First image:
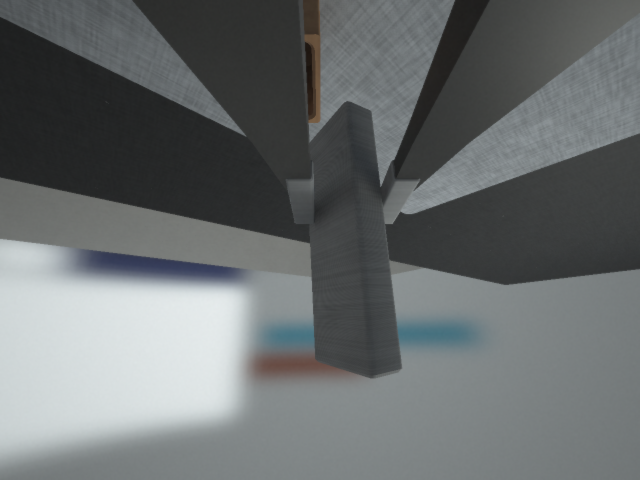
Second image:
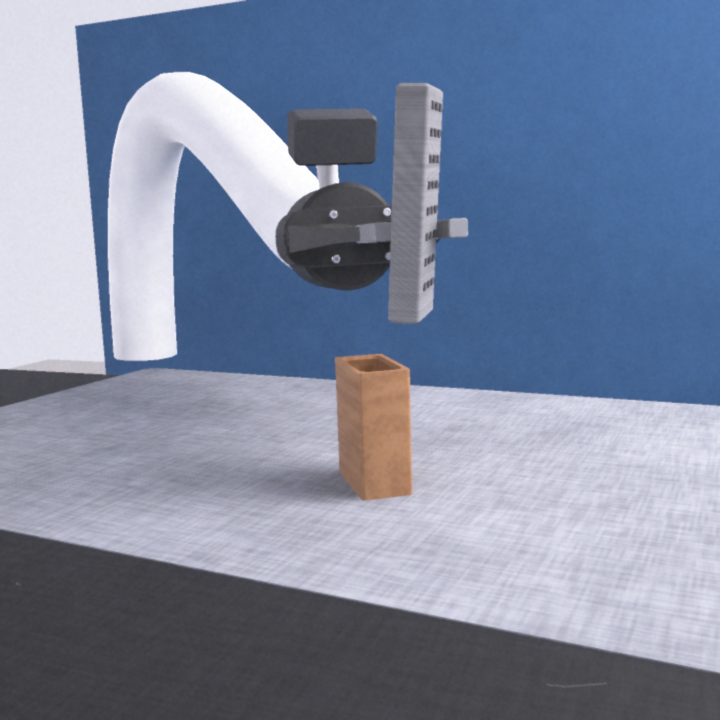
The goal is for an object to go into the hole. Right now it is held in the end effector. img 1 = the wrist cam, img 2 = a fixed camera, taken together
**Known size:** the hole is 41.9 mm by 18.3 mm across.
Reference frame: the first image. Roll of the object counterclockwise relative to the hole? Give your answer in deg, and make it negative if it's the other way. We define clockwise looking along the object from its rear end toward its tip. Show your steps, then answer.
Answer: Across its tip, its midline runs from [324, 125] to [345, 133]
Matched to the hole, that would run from [322, 130] to [348, 129]
So it's rolled about 30° clockwise
=> -30
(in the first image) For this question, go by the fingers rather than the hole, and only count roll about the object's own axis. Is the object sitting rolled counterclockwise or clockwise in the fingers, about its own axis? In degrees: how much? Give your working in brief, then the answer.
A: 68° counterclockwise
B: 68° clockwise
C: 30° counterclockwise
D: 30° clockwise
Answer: Across its tip, its midline runs from [324, 125] to [345, 133]
Square in the fingers, that would run from [322, 130] to [348, 129]
So it's rolled about 30° clockwise
=> D
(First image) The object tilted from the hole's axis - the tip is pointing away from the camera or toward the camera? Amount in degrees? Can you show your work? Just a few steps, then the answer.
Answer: If it were straight, the object would be seen about 48° from end-on
It's seen about 53° from end-on
Its rear end leans 53 - 48 = 5° away from the camera, so its tip points toward the camera
=> 5° toward
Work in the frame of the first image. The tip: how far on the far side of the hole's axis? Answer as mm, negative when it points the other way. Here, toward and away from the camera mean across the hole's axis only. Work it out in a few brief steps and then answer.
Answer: The first image: tip at [335, 129], hole at [294, 86]
The second image: tip at [411, 316], hole at [370, 363]
Let g be the gap along the axis, d the offset away from the first image's camera, and s the offset to the right in the first image
s ≈ 20.5 mm
In the first image it looks 17.1 mm out along the axis: 0.65 g + 0.76 d - 0.08 s = 17.1
In the second image it looks 22.7 mm out along the axis: 0.98 g - 0.17 d + 0.05 s = 22.7
Solving: g = 23.0 mm, d = 5.0 mm
=> +5.0
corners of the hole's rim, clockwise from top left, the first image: [269, 44], [311, 43], [313, 117], [282, 118]
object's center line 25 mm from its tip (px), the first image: [339, 174]
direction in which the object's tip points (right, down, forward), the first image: [-0.05, -0.97, 0.24]
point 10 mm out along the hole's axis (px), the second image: [369, 343]
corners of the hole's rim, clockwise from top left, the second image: [343, 357], [376, 355], [400, 368], [364, 371]
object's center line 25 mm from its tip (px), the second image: [413, 266]
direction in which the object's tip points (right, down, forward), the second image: [-0.03, 0.97, 0.24]
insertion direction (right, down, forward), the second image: [0.03, 0.98, 0.17]
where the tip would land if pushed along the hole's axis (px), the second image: [412, 361]
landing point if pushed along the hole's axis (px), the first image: [334, 94]
